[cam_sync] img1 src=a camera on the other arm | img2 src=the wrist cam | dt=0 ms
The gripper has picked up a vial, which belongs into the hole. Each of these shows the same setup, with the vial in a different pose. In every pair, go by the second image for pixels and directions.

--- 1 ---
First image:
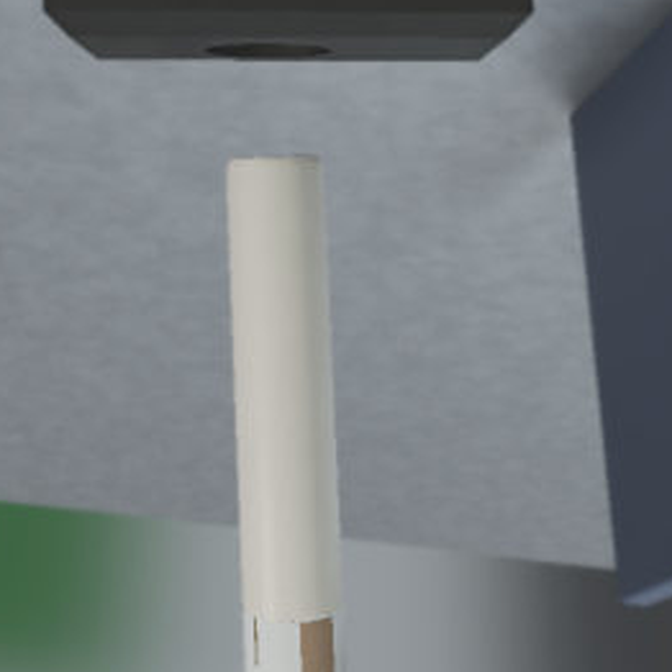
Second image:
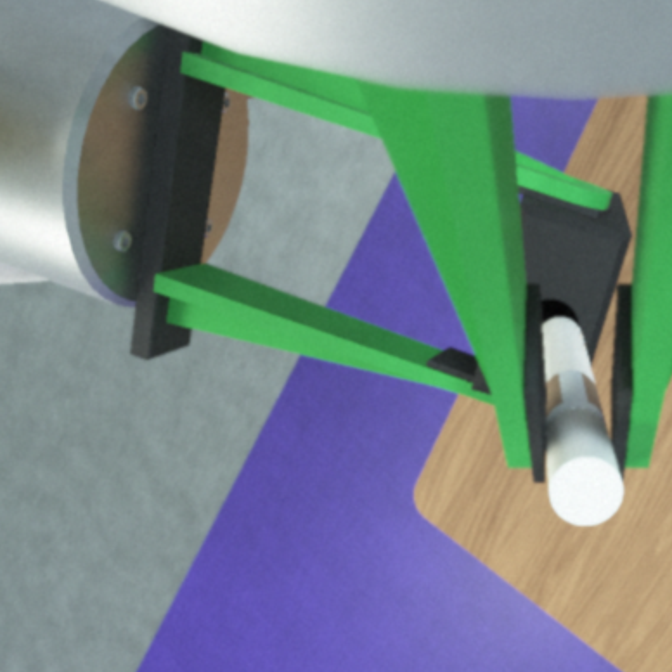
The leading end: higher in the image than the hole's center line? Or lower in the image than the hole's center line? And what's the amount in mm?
0 mm
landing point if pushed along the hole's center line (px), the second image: (560, 326)

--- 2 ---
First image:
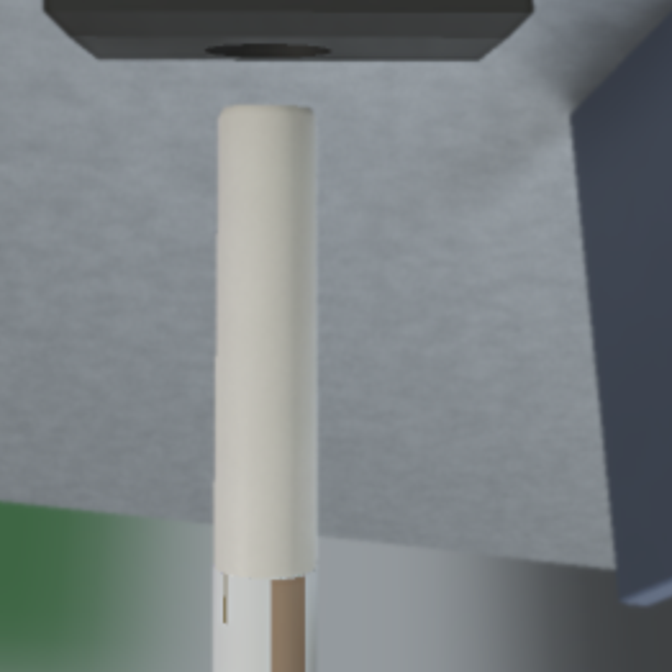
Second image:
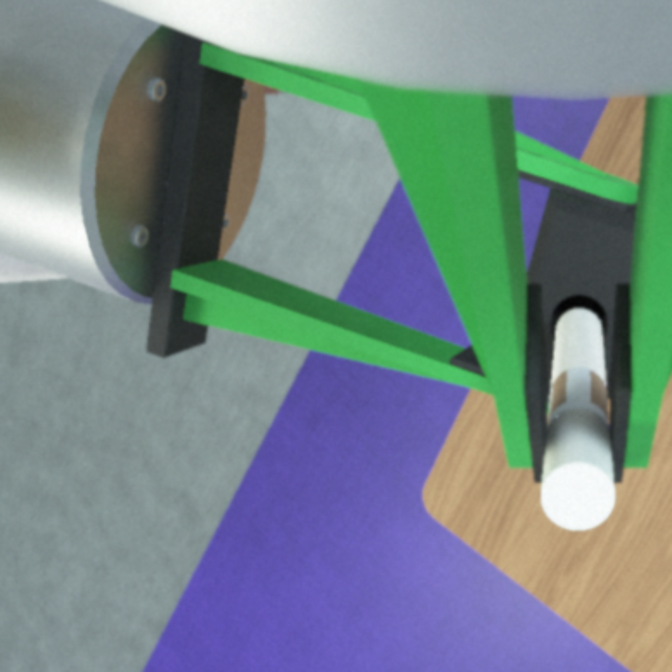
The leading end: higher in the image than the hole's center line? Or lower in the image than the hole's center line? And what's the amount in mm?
0 mm
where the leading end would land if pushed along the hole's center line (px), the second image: (579, 323)

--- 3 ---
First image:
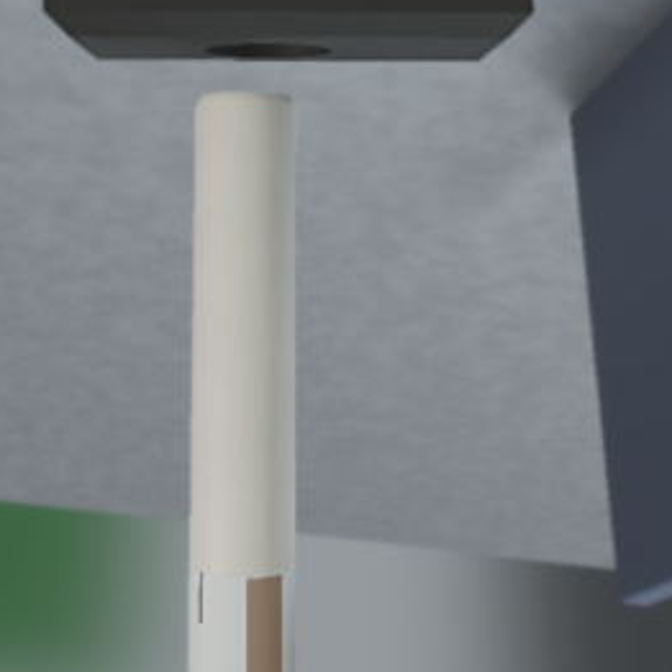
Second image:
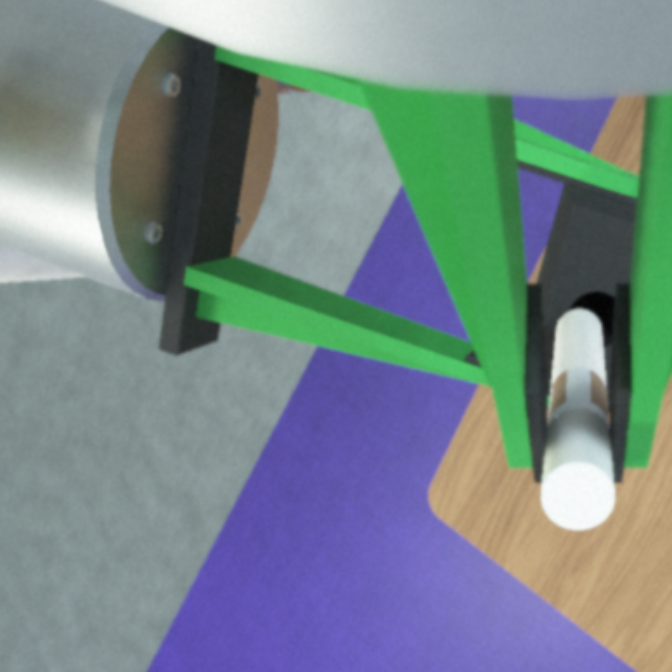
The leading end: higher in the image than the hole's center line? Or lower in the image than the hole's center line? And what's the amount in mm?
lower, 1 mm
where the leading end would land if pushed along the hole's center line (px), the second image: (579, 324)

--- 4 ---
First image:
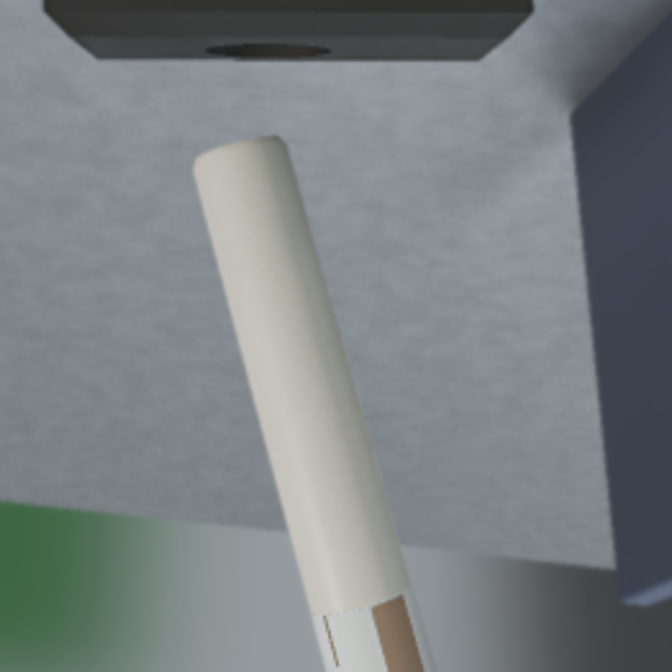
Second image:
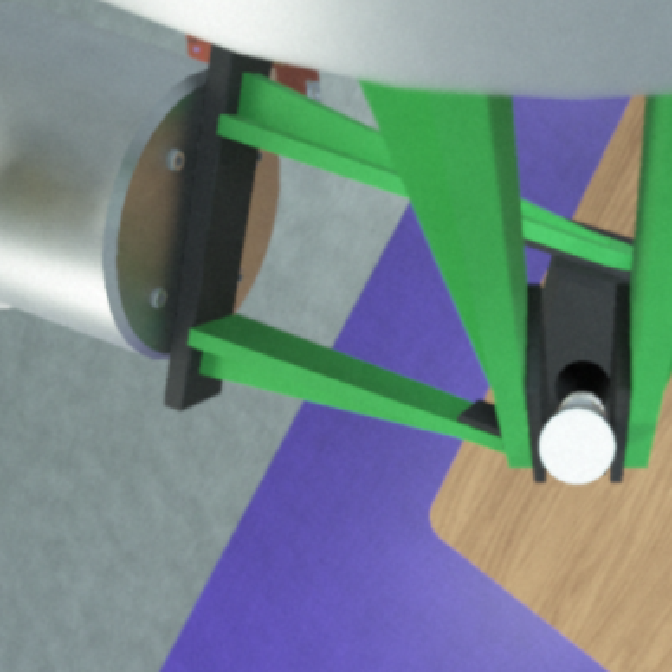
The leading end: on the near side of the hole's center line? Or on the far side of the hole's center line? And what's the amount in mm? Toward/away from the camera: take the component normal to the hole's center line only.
far side, 3 mm
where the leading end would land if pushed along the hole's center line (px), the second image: (582, 399)

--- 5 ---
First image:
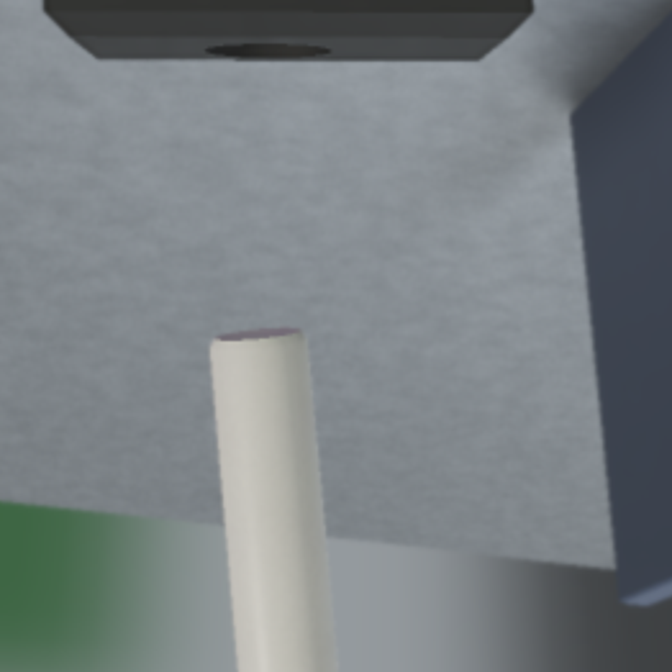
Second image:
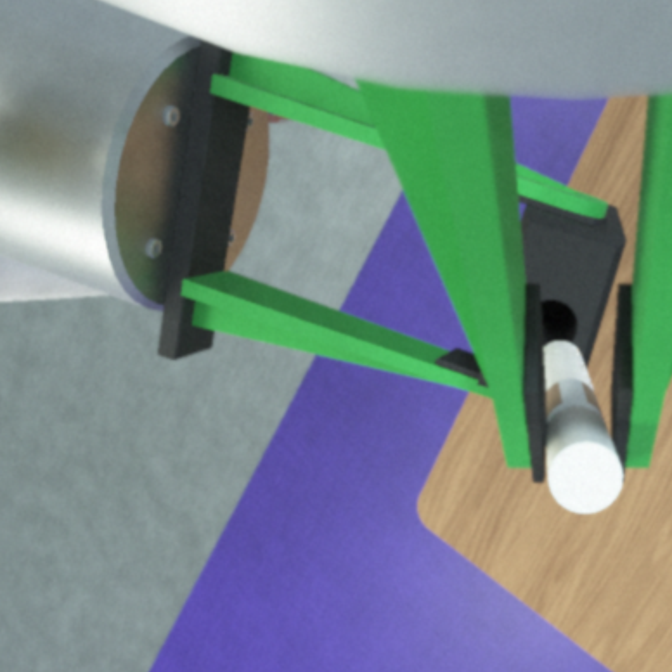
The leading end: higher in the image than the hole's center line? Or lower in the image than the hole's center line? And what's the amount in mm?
lower, 2 mm
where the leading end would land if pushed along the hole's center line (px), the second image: (562, 332)

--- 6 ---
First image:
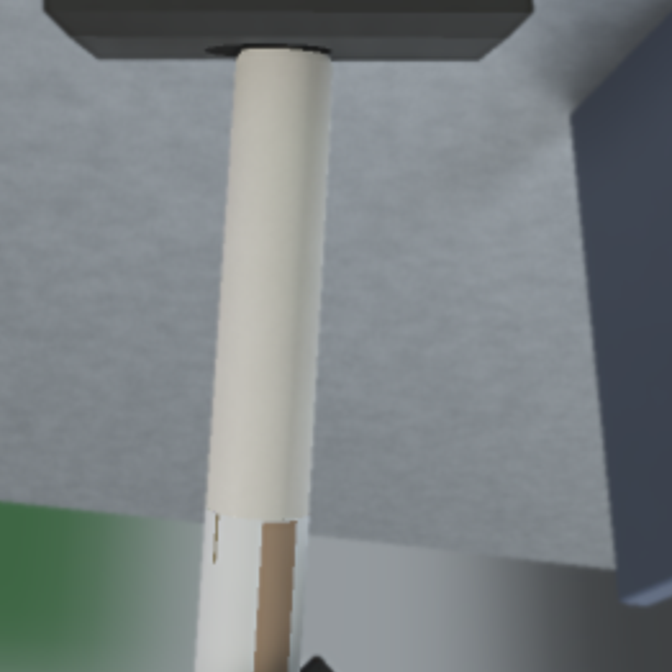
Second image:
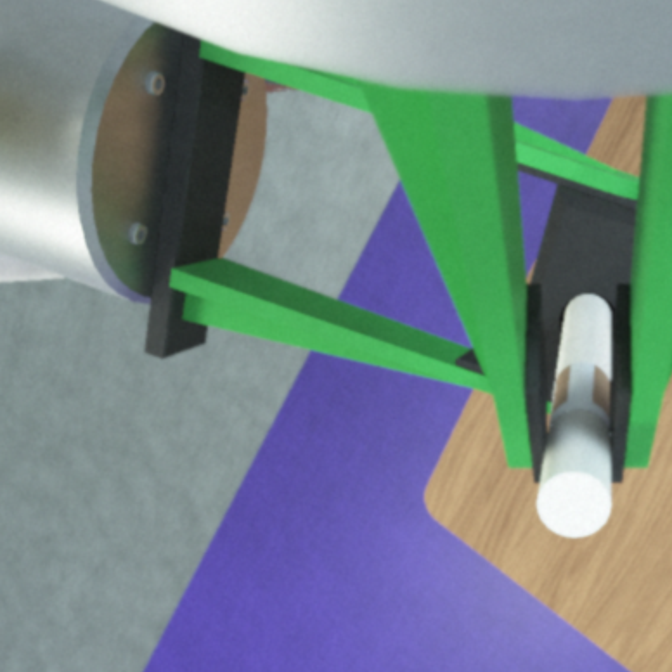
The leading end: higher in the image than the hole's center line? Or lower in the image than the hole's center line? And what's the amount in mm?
higher, 2 mm
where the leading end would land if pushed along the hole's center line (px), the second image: (588, 314)
